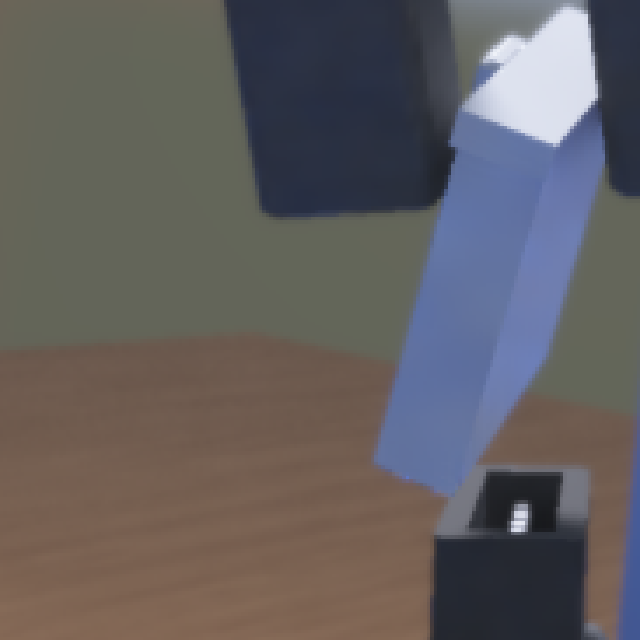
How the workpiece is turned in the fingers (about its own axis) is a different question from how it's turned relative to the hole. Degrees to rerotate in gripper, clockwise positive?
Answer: -10°
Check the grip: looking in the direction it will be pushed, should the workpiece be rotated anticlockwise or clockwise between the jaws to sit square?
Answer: It should be rotated anticlockwise between the jaws.
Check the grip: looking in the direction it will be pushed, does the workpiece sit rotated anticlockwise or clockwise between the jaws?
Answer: It sits rotated clockwise between the jaws.
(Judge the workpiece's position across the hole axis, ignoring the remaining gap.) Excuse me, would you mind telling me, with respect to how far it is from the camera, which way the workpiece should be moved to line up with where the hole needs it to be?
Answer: Farther from the camera
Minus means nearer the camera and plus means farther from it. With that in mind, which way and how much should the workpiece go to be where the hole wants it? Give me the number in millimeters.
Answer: +5 mm
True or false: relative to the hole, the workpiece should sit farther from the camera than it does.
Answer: True
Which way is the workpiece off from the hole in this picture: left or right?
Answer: left
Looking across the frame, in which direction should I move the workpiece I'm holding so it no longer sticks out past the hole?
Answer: To the right.
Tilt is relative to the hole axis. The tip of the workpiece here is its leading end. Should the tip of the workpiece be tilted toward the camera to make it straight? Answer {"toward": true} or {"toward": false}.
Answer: {"toward": true}
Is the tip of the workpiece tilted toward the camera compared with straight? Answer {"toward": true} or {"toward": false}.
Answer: {"toward": false}
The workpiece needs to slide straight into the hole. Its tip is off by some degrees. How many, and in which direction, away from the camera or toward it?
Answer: 26 degrees, away from the camera.
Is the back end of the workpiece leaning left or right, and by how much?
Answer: Right, 12°
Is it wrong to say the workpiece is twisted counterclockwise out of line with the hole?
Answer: Yes
